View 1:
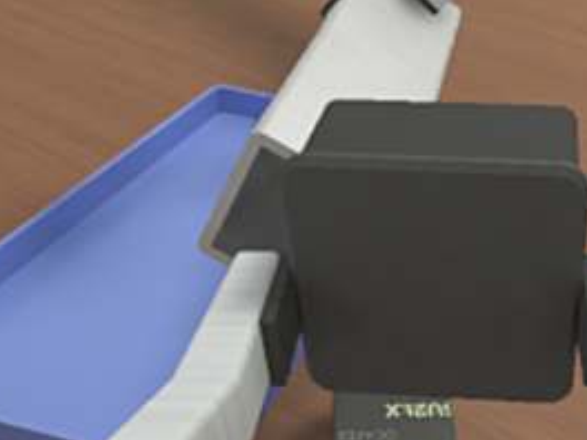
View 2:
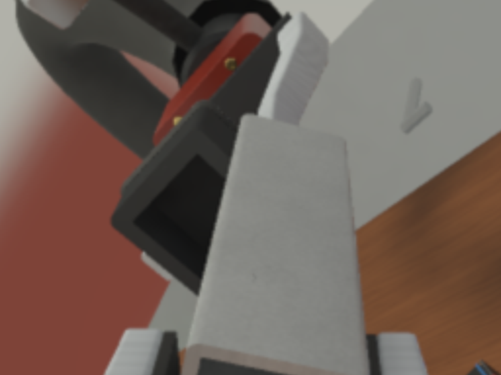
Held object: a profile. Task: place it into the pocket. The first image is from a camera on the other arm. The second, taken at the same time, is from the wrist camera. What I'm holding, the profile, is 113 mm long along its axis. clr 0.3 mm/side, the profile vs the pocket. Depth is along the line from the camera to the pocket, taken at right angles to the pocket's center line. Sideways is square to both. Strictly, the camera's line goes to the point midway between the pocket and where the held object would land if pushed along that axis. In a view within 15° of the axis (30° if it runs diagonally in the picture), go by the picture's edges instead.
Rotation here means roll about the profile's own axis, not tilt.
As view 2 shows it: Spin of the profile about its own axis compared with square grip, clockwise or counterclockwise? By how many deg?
13 degrees clockwise

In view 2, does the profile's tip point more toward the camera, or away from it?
Away

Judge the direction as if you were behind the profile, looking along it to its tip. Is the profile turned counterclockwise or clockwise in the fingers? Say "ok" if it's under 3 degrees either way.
Clockwise
